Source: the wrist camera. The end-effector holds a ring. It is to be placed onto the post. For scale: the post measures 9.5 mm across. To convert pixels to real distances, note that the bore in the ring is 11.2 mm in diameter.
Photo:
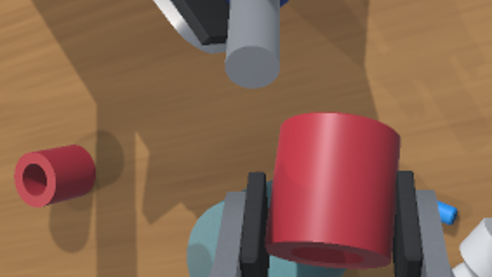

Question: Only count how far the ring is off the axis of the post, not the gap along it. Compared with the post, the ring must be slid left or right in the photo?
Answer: Left
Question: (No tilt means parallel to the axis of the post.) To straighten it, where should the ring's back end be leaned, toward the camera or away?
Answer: It should be leaned toward the camera.
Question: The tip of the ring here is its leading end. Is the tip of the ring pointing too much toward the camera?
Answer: Yes
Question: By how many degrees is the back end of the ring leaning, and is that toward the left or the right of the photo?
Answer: 8°, toward the left.
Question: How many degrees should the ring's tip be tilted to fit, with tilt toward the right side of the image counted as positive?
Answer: -8°
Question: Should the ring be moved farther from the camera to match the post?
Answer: Yes
